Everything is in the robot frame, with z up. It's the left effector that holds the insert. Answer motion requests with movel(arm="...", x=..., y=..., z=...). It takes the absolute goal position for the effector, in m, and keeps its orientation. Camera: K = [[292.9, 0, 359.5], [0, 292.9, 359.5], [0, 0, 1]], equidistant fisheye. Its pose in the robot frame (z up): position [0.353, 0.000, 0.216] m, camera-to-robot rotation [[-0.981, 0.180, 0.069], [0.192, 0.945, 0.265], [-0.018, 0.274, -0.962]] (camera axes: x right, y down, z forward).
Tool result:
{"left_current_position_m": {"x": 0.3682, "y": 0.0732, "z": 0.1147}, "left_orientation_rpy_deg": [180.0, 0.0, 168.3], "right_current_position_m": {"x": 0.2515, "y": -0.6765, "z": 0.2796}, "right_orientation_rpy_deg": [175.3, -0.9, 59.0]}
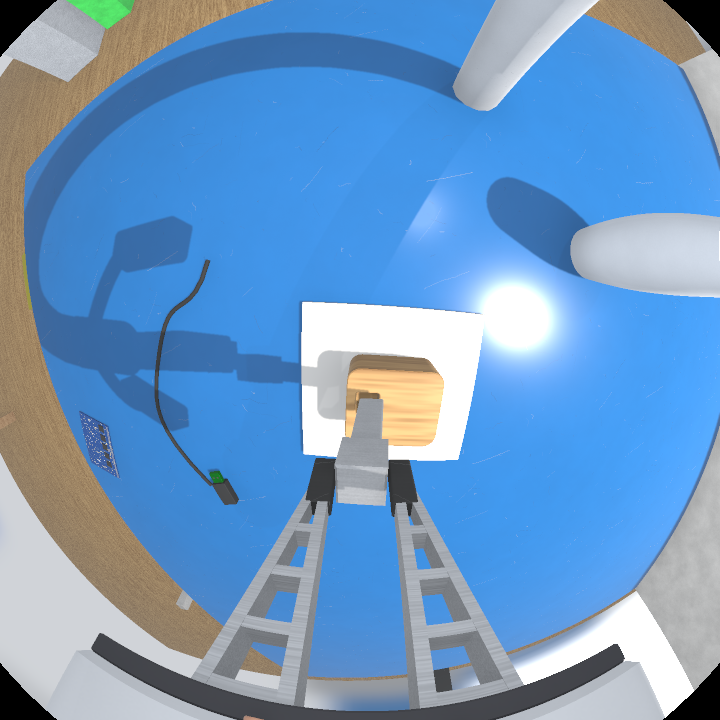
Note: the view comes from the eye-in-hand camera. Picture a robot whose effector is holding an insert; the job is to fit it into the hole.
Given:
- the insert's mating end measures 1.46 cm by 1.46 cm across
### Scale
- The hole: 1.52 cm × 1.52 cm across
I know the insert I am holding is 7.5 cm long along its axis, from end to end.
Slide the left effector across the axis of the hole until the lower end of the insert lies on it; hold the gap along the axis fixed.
movel(arm="left", x=0.3710, y=0.0743, z=0.1147)

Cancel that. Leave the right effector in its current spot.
movel(arm="right", x=0.2515, y=-0.6765, z=0.2796)
